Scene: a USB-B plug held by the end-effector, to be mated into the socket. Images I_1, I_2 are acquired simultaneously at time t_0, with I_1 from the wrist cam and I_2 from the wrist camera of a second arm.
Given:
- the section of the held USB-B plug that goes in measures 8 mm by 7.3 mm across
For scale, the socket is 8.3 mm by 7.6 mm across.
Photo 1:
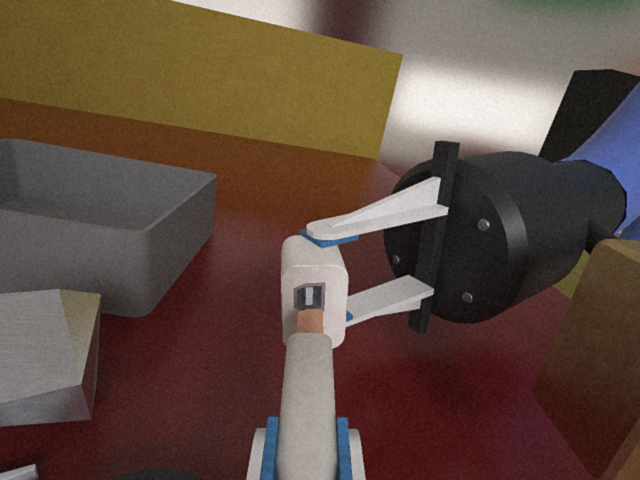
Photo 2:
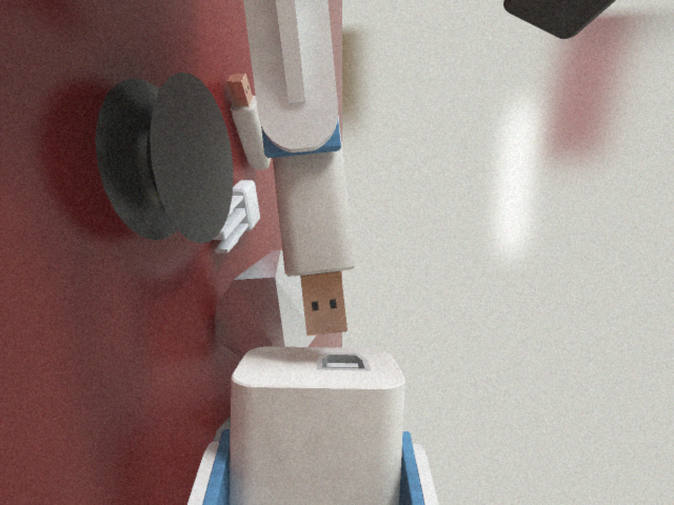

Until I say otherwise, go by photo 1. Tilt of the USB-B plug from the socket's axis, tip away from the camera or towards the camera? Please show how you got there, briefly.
If it were straight, the USB-B plug would be seen about 36° from end-on
It's seen about 44° from end-on
Its tail end leans 44 - 36 = 8° away from the camera, so its tip points towards the camera
Final answer: Towards

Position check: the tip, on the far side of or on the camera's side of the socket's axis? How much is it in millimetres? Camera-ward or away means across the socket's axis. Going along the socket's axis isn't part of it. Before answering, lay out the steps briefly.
Photo 1: tip at (310, 318), socket at (309, 297)
Photo 2: tip at (327, 330), socket at (342, 361)
Let g be the gap along the axis, d the offset away from photo 1's camera, and s the offset to the right in photo 1
s ≈ -0.5 mm
In photo 1 it looks 6.2 mm out along the axis: 0.53 g + 0.85 d = 6.2
In photo 2 it looks 5.9 mm out along the axis: 0.94 g - 0.06 d - 0.34 s = 5.9
Solving: g = 6.3 mm, d = 3.4 mm
Final answer: Far side, 3.4 mm

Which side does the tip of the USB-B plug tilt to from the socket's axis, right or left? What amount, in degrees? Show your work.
Tip at (310, 318)
30 mm back along its center line: (307, 412)
If it were straight, that would be at (319, 399)
The difference has a component of 13.2 px left
At about 4.51 px/mm, that's 13.2 / 4.51 = 2.9 mm
Its tail end leans asin(2.9 / 30) = 6° that way, so its tip points right
Final answer: Right, 6°
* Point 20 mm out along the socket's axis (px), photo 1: (314, 338)
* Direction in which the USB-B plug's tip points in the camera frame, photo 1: [-0.01, -0.51, 0.86]
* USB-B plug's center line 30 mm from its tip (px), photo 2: (311, 185)
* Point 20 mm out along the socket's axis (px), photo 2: (346, 264)
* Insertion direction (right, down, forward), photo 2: [-0.03, 1.00, 0.06]
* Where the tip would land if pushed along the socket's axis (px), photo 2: (326, 360)
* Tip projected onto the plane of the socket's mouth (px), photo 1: (308, 306)
